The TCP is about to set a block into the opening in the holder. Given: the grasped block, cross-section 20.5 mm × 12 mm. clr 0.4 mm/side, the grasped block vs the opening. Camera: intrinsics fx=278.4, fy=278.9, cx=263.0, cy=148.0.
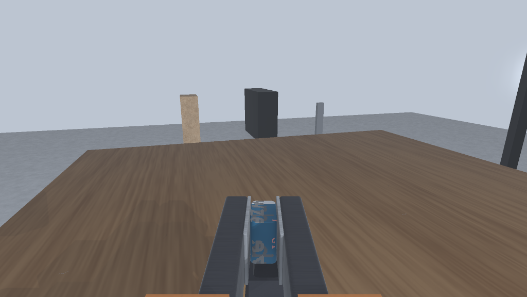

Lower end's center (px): (263, 249)
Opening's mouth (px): (266, 262)
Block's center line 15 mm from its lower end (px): (263, 222)
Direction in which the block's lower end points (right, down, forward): [0.00, 0.96, 0.27]
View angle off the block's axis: 54°
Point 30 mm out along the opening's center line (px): (266, 207)
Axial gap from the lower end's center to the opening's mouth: 8.3 mm
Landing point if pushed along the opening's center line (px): (263, 264)
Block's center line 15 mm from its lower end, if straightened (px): (263, 222)
